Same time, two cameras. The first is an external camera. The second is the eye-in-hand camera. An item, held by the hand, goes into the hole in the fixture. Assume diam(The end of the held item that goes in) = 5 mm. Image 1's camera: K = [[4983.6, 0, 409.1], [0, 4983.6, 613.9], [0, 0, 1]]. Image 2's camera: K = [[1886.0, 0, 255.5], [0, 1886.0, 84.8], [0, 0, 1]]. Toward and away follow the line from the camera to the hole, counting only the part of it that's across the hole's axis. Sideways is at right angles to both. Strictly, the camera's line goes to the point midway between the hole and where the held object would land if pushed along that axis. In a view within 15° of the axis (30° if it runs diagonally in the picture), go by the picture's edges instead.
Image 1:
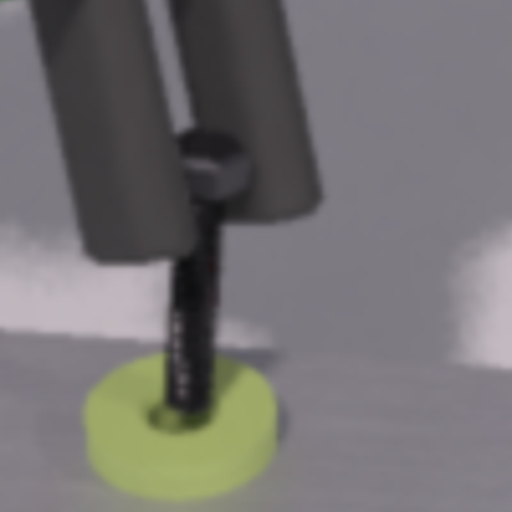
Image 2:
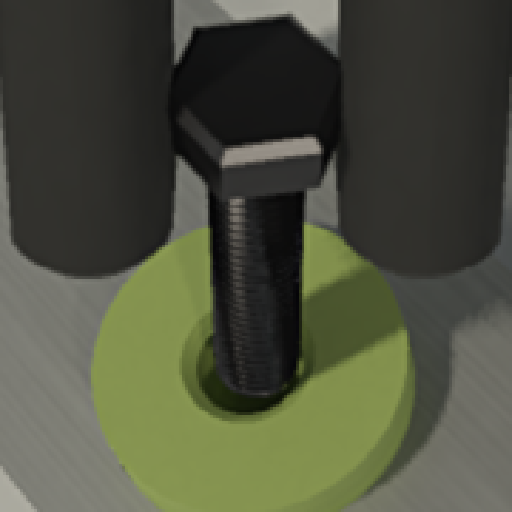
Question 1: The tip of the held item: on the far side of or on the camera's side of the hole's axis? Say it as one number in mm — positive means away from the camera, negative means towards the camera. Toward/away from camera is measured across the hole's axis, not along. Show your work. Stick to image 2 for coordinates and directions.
Image 2: lower end at (256, 359), hole at (247, 358)
Image 1: lower end at (187, 403), hole at (180, 409)
Let g be the gap along the axis, d the offset away from image 2's camera, and s the offset to the right in image 2
s ≈ 0.5 mm
In image 2 it looks -0.2 mm out along the axis: 0.44 g + 0.9 d = -0.2
In image 1 it looks 0.5 mm out along the axis: 0.8 g + 0.32 d + 0.51 s = 0.5
Solving: g = 0.5 mm, d = -0.5 mm
So: -0.5

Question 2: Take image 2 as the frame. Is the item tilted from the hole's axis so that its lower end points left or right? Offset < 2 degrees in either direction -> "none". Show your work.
Lower end at (256, 359)
20 mm back along its center line: (256, 170)
If it were straight, that would be at (183, 189)
The difference has a component of 75.1 px right
At about 20.78 px/mm, that's 75.1 / 20.78 = 3.6 mm
Its top leans asin(3.6 / 20) = 10° that way, so its lower end points left
So: Left
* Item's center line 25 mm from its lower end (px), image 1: (202, 169)
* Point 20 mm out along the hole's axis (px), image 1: (167, 239)
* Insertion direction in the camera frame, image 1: [0.03, 0.77, 0.64]
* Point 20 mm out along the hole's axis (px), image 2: (172, 189)
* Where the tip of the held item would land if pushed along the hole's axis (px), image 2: (258, 363)
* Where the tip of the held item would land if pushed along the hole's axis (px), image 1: (187, 408)
